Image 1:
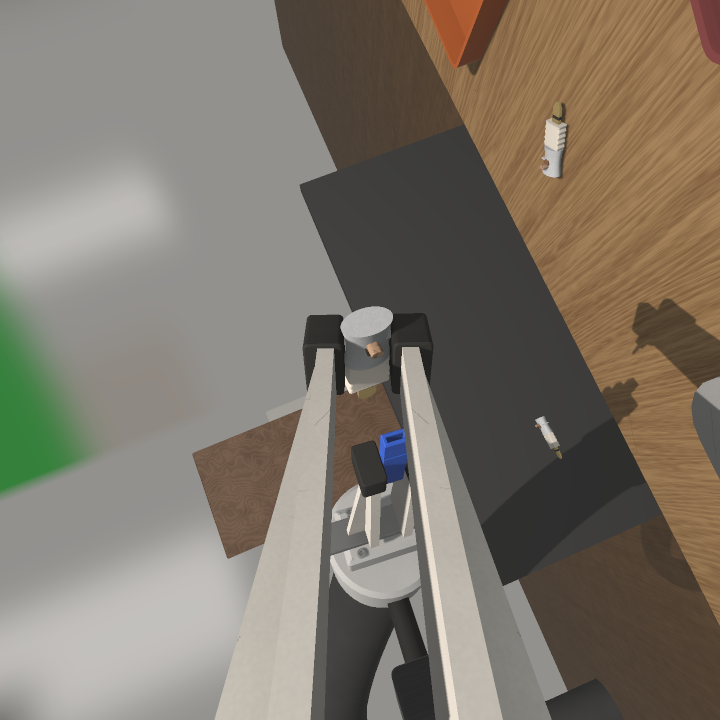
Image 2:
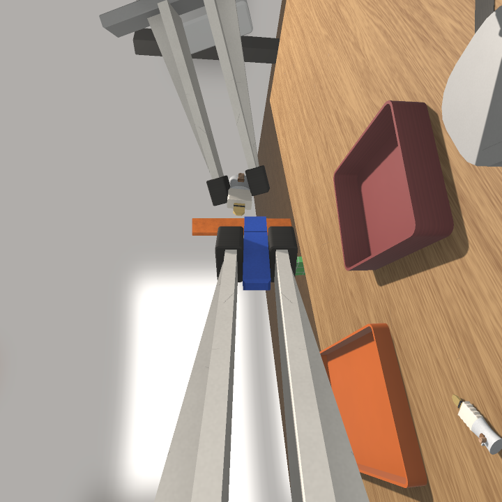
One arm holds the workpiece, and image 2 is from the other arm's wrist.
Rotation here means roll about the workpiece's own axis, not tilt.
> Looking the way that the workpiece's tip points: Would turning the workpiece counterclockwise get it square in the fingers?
No
